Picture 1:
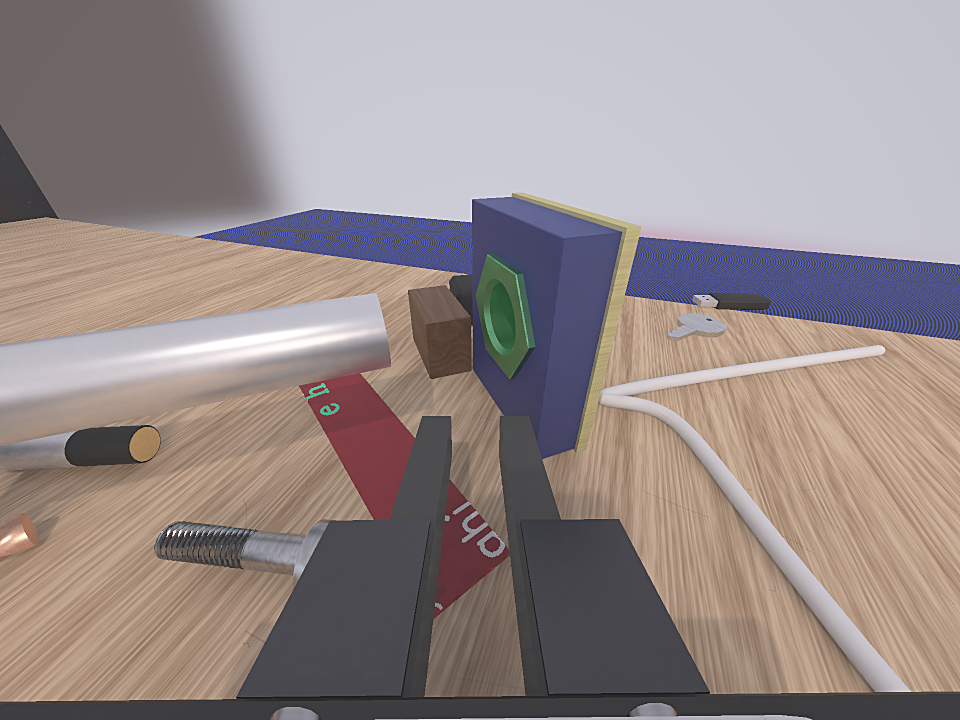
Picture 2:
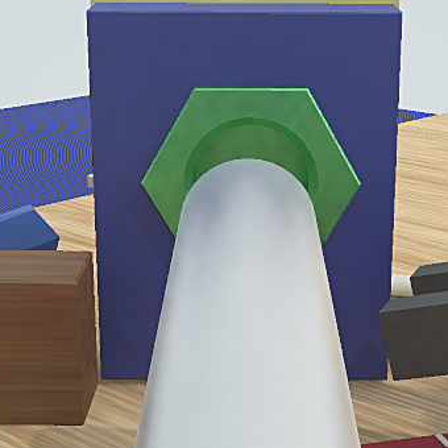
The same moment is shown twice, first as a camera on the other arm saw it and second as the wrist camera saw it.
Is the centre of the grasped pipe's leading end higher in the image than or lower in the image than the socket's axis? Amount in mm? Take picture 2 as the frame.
higher, 2 mm

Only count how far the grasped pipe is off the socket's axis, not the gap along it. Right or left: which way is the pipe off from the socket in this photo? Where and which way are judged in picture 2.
It's off to the left.

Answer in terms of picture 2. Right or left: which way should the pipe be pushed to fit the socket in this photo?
It should be pushed to the right.
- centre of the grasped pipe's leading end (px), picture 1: (383, 330)
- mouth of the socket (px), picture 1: (498, 317)
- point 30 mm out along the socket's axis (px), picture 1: (420, 331)
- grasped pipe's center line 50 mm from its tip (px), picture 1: (210, 359)
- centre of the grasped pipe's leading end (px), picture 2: (247, 225)
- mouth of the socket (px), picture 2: (250, 184)
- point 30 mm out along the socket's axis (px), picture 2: (251, 220)
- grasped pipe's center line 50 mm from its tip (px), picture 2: (247, 314)
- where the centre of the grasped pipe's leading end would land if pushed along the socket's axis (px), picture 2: (248, 173)
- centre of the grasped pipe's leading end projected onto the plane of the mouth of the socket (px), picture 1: (497, 311)

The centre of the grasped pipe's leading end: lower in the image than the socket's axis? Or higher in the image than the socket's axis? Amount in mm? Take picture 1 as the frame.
higher, 2 mm

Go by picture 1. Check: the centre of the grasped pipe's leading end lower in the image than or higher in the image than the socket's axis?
higher
